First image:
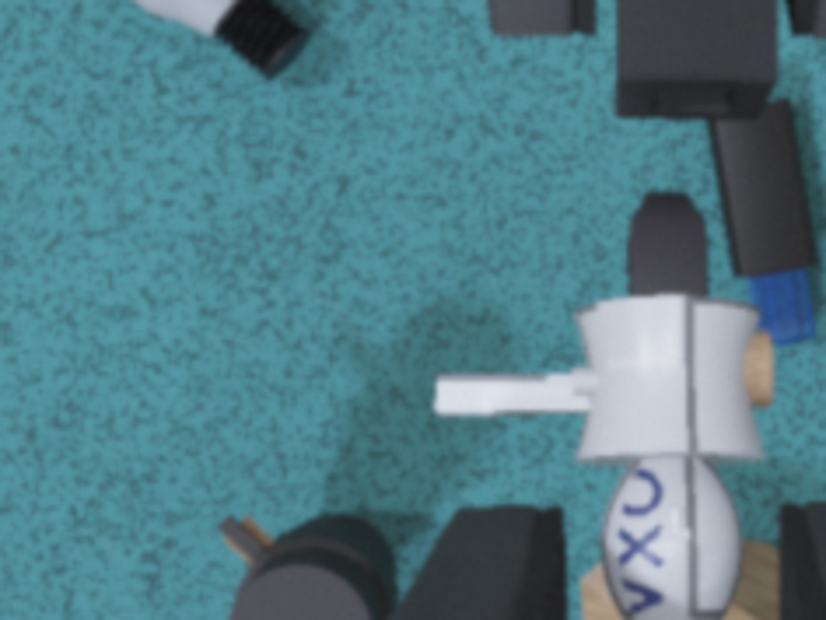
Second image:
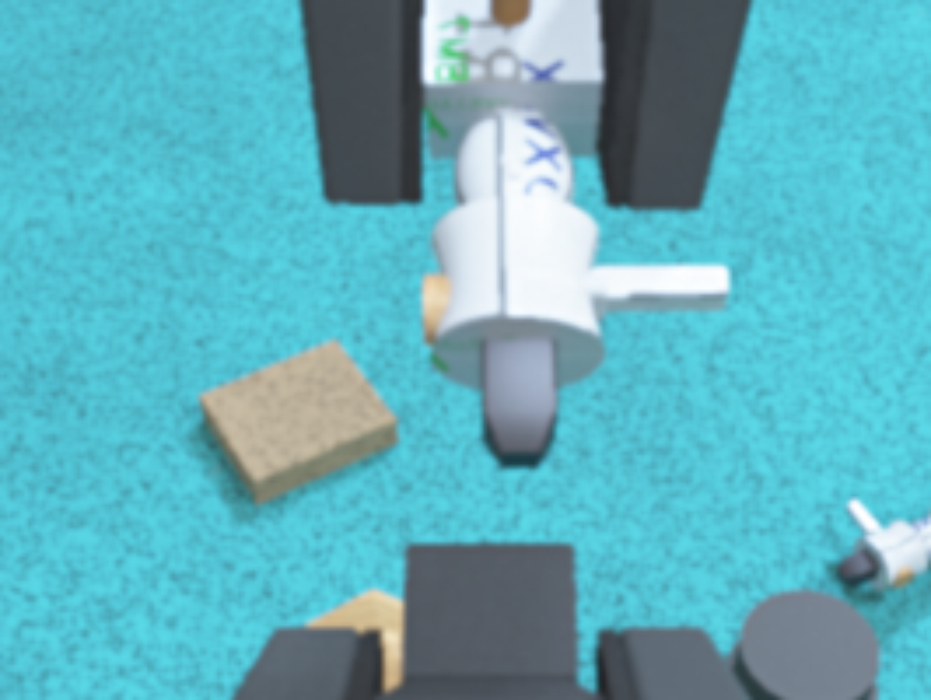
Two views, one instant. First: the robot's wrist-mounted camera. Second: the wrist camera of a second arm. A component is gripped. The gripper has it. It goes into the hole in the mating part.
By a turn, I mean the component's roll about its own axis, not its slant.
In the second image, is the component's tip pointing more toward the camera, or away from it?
Toward

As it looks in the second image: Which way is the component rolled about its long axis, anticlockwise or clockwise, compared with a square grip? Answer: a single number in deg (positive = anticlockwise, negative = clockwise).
3
